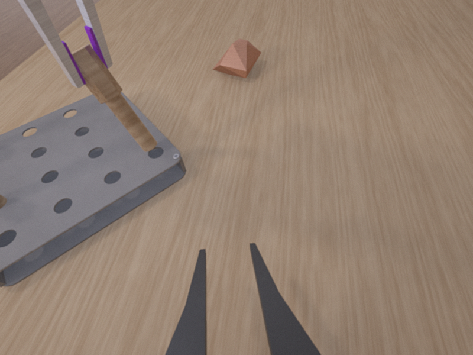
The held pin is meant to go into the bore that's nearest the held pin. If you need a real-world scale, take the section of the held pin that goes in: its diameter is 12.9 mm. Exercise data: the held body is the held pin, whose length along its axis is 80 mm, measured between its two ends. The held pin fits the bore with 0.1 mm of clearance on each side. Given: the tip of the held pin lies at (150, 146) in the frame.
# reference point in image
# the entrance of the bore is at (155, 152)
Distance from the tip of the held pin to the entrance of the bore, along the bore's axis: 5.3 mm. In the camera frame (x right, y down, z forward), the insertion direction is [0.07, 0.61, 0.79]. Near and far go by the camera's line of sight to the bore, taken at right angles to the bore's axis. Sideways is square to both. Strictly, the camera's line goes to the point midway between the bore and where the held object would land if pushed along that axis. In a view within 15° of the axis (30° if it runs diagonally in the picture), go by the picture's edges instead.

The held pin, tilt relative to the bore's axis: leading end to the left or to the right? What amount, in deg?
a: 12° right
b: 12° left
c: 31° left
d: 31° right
a
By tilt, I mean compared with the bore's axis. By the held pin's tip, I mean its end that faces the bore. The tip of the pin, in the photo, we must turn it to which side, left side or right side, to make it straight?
left
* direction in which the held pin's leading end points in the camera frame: [0.39, 0.69, 0.61]
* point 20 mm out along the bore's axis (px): (147, 134)
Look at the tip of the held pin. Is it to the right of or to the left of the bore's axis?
left
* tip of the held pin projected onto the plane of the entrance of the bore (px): (152, 150)
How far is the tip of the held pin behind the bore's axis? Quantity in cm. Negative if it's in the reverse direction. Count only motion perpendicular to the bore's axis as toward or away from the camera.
0.32
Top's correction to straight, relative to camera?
18° toward the camera.
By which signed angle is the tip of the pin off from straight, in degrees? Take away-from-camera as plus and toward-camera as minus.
-18°
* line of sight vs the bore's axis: 47°
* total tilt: 22°
